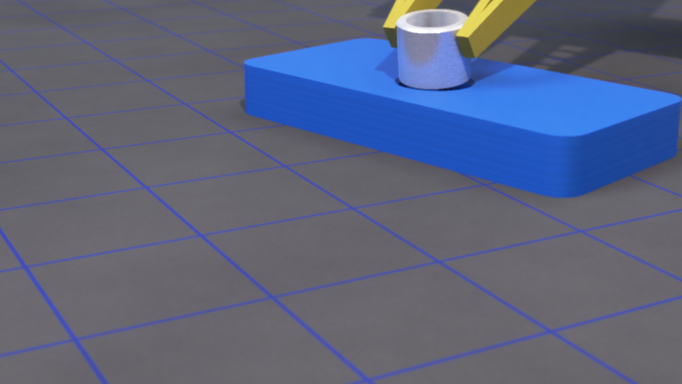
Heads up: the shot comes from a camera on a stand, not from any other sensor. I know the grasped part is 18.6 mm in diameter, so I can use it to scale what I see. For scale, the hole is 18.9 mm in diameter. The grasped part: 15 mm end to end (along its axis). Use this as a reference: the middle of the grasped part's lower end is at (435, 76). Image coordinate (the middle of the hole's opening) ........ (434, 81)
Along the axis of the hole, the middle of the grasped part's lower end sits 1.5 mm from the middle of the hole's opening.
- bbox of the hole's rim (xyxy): [398, 73, 471, 90]
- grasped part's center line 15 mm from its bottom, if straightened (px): (436, 18)
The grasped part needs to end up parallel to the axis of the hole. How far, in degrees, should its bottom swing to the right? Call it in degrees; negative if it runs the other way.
-3
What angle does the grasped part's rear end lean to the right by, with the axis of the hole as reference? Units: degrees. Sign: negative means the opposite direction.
-3
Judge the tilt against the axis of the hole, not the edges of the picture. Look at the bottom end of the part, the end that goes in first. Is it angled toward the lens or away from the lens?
away
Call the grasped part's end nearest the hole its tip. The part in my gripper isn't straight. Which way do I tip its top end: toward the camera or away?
Away from the camera.
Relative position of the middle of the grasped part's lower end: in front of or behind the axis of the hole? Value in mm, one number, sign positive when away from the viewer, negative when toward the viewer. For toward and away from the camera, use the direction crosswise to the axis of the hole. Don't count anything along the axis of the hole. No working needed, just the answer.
0.0
